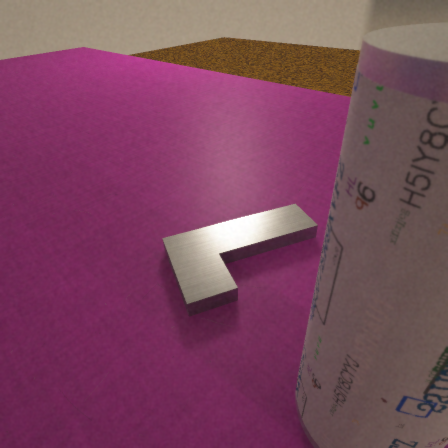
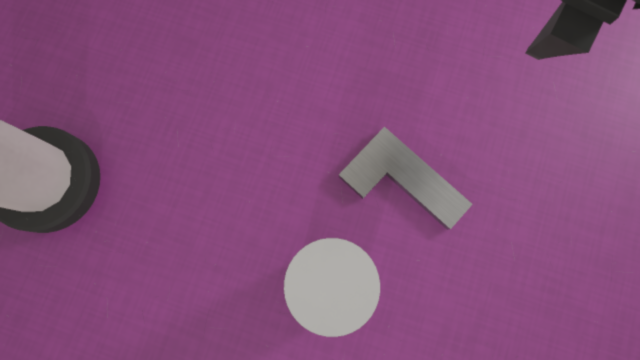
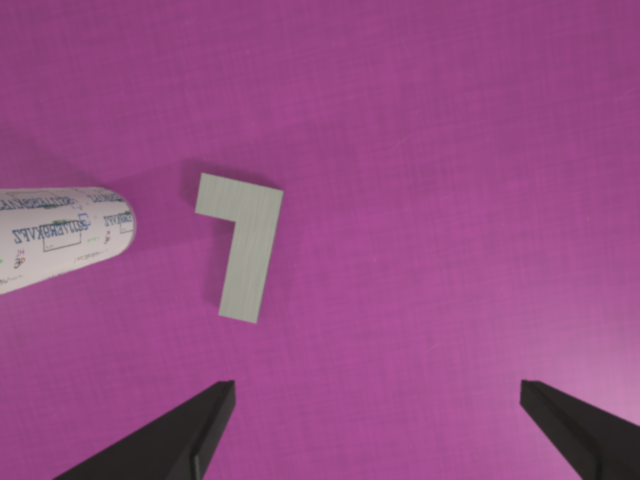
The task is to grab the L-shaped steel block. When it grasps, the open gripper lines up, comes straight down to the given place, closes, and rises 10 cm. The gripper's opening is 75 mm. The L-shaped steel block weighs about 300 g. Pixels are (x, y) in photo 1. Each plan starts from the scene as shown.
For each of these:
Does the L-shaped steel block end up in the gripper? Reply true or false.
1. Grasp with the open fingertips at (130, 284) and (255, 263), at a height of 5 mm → true
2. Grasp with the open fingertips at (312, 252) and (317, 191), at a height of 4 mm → false
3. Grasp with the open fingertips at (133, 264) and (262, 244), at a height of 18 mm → false
